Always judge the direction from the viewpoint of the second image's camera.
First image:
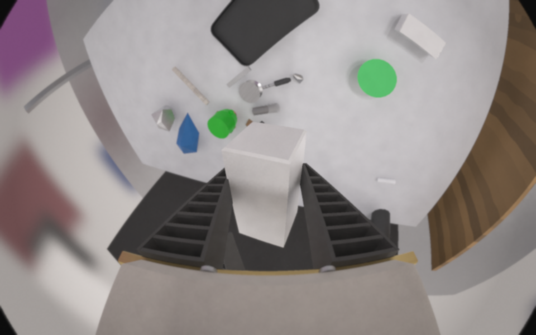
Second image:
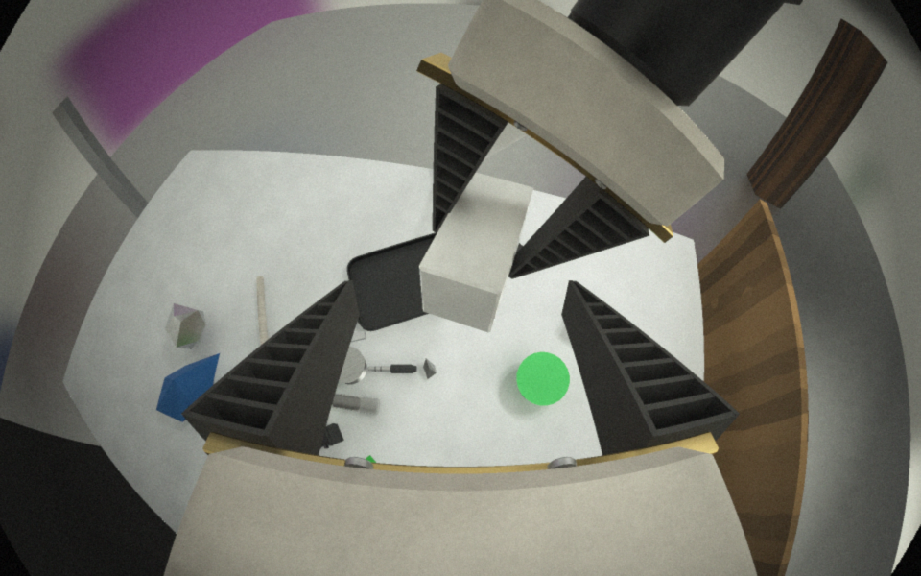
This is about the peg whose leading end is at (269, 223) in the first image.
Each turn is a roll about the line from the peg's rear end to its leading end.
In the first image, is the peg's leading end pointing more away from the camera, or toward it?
Away
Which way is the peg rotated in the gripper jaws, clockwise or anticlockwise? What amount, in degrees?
22° anticlockwise
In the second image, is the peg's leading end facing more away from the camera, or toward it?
Toward
